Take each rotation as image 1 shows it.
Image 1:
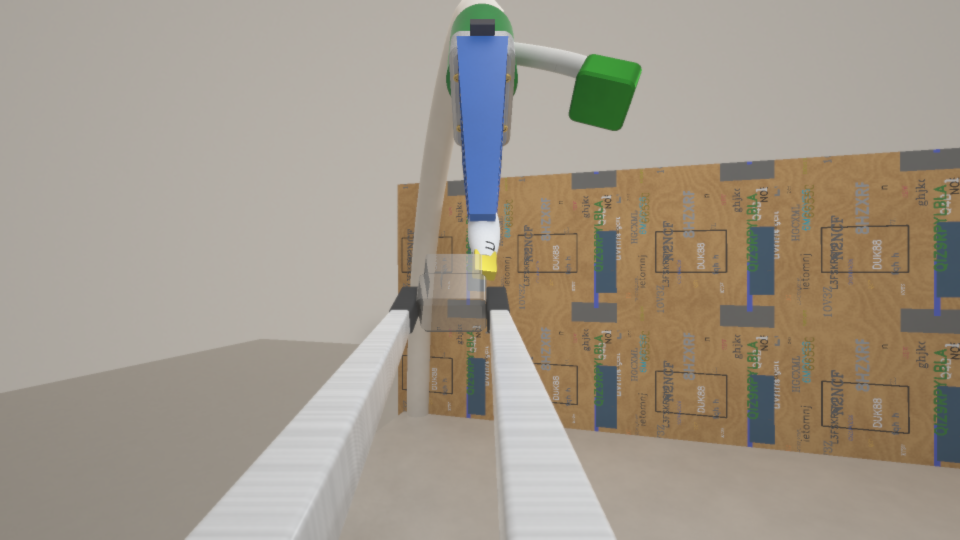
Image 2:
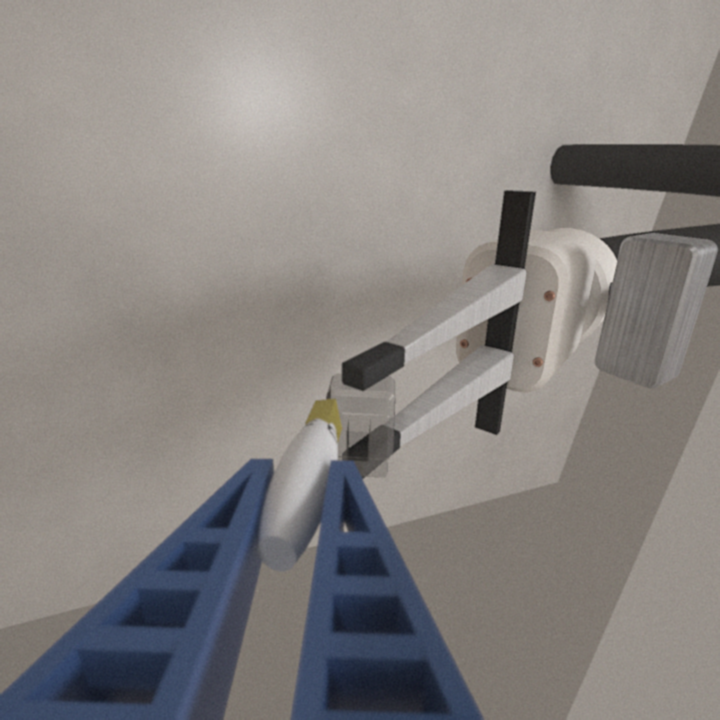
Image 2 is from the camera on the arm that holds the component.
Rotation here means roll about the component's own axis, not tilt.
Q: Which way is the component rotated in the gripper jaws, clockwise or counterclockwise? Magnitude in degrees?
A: clockwise, 10°
